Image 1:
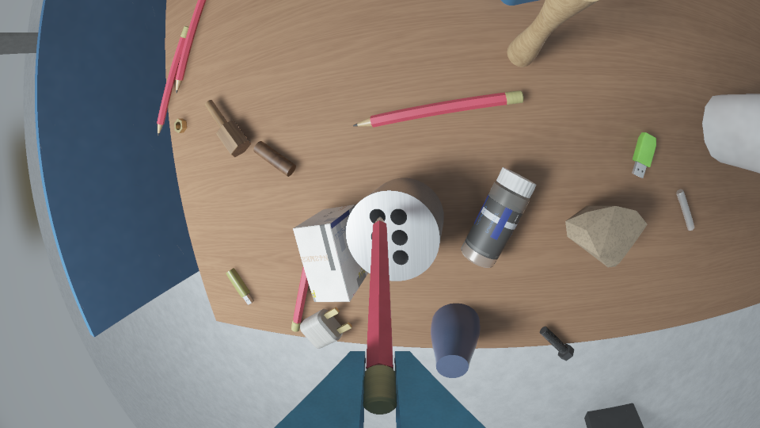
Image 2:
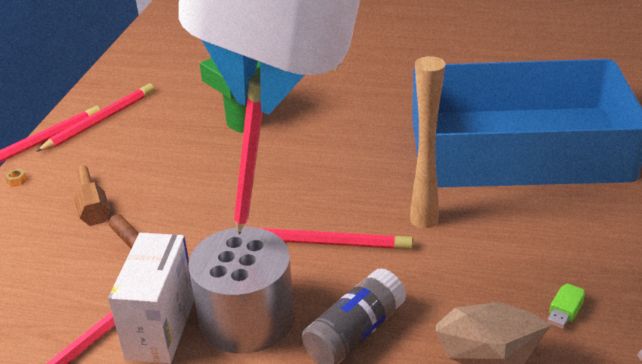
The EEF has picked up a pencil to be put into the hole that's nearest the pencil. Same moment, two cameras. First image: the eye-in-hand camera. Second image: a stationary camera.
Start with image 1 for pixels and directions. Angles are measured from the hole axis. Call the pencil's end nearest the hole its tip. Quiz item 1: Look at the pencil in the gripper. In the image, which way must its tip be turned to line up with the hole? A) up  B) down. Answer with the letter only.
B
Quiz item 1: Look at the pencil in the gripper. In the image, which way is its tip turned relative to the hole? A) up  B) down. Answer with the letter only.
A
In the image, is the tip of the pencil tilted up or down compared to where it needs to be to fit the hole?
up
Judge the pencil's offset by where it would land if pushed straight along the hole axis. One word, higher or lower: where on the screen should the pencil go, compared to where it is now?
lower
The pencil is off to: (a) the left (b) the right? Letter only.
b
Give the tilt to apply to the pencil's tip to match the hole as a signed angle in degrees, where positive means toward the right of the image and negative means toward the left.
+14°
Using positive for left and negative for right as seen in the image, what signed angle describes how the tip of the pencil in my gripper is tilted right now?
14°
